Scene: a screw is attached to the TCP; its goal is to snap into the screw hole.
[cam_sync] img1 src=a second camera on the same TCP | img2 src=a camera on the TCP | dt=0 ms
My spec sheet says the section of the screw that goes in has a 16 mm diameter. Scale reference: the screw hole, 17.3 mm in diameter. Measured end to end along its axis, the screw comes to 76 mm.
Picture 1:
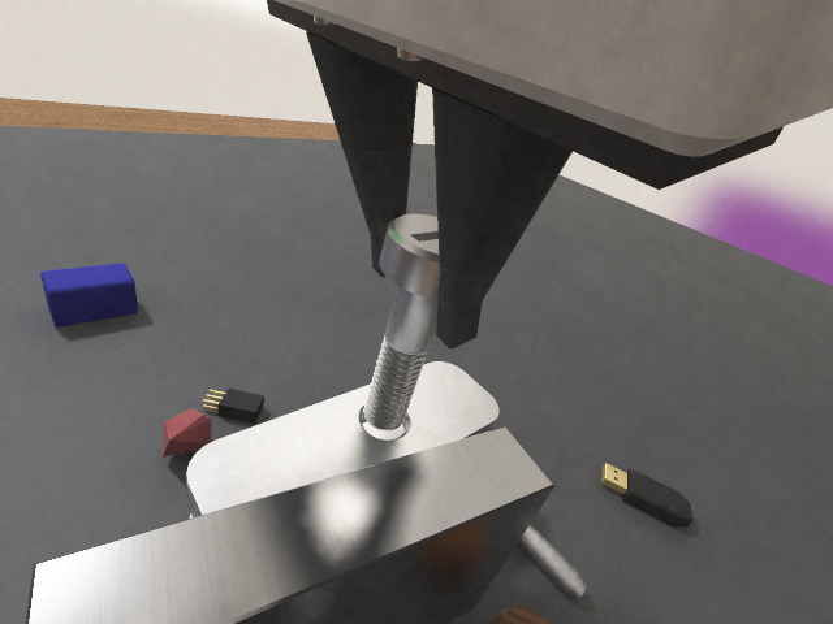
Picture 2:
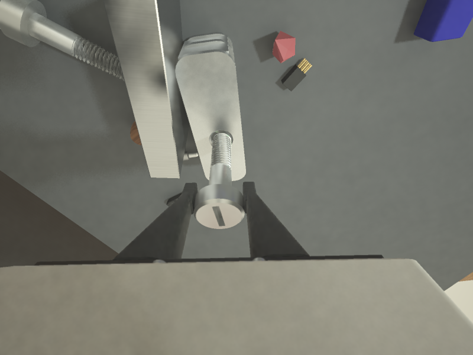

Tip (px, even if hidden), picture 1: (383, 415)
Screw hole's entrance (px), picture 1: (385, 419)
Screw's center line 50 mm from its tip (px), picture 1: (417, 308)
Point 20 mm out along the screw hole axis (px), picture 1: (396, 379)
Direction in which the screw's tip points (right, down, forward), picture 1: [-0.25, 0.81, 0.53]
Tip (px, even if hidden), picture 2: (222, 140)
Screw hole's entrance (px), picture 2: (221, 139)
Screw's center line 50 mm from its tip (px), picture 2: (220, 184)
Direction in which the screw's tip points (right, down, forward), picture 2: [-0.02, -0.71, 0.70]
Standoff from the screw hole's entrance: 1.4 mm
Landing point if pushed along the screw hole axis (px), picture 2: (222, 139)
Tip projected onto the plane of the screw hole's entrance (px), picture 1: (382, 418)
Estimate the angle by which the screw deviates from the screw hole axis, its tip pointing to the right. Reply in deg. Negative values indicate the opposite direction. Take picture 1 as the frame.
-1
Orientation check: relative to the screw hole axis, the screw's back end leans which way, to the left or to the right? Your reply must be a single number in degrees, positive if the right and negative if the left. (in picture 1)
+1
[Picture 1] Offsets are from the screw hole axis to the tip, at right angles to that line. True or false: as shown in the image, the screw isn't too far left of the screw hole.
False
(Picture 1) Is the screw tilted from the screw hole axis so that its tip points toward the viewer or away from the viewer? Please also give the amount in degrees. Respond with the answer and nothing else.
Away, 1 degree
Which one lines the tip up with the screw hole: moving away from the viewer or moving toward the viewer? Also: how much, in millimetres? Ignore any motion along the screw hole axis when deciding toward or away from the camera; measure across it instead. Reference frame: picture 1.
Toward, 0.2 mm
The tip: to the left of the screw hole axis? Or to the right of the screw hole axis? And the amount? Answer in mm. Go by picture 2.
Right, 0.8 mm
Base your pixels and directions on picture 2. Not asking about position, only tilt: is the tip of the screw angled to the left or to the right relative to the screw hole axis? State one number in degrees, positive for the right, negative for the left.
+2
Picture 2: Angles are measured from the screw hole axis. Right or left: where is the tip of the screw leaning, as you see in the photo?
right
